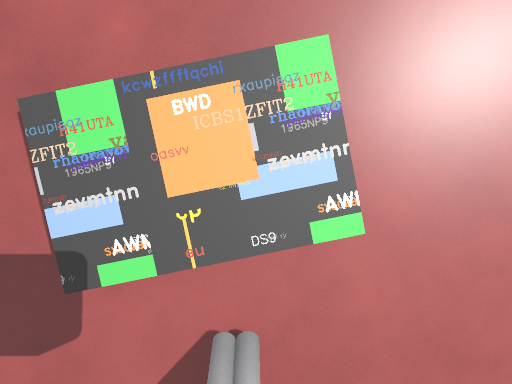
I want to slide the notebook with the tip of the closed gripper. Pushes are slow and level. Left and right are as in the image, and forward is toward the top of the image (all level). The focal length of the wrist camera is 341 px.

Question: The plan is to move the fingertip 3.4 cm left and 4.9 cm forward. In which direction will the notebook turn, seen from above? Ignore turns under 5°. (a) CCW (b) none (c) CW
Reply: c
